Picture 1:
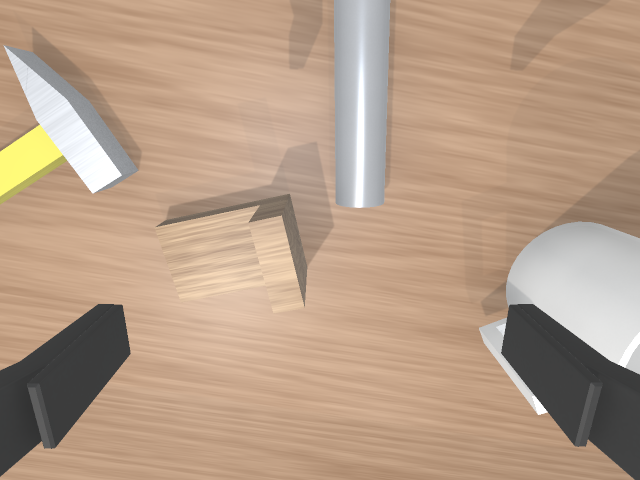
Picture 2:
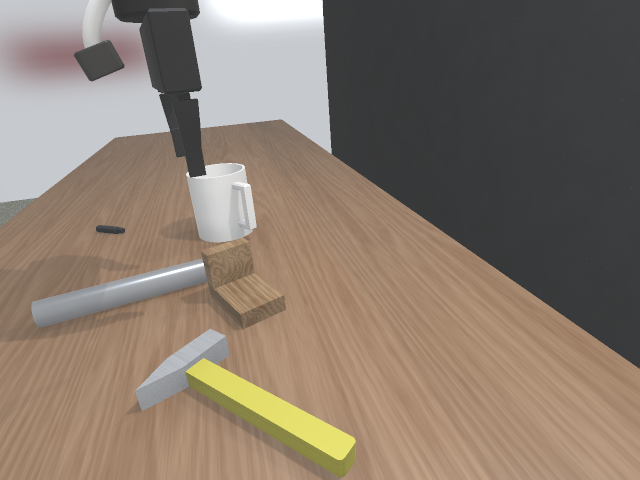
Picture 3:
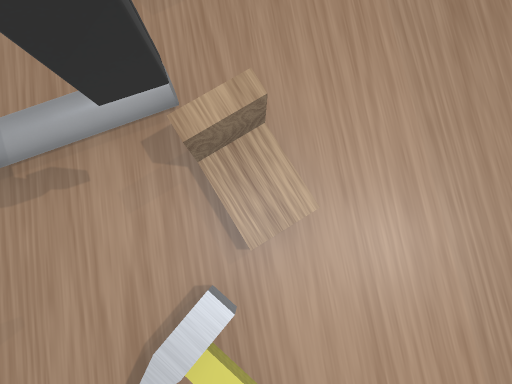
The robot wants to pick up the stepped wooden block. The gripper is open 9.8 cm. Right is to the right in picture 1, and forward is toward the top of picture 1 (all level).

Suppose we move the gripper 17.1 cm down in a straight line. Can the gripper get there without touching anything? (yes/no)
no
